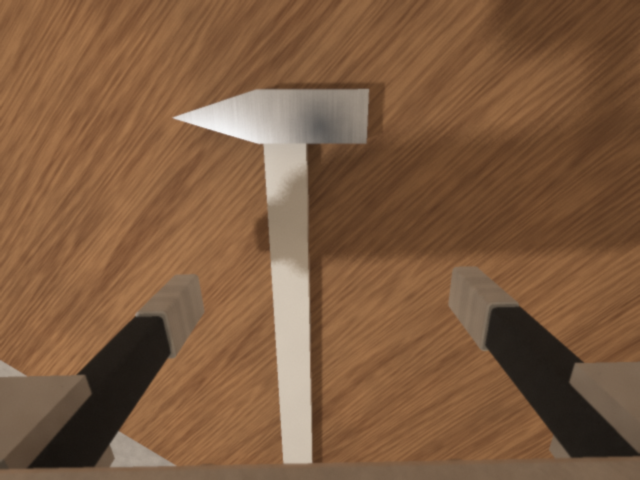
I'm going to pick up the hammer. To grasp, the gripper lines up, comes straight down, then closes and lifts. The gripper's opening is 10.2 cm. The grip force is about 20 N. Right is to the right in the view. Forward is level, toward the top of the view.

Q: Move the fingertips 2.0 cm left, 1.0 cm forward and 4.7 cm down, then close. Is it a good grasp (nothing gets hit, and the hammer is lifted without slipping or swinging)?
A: Yes.

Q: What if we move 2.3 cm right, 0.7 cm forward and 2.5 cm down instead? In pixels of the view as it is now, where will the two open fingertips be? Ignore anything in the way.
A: (267, 256) and (479, 250)

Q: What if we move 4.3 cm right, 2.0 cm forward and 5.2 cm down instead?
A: (310, 214) and (496, 209)

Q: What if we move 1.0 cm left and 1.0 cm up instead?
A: (165, 307) and (433, 300)

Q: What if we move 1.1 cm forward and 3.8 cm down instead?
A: (226, 238) and (423, 232)

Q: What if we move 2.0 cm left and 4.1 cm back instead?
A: (169, 373) and (393, 368)

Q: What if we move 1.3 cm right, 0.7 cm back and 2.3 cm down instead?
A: (248, 283) and (456, 277)

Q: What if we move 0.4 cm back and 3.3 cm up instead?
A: (166, 355) and (489, 348)

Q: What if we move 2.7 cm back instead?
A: (209, 348) and (441, 342)
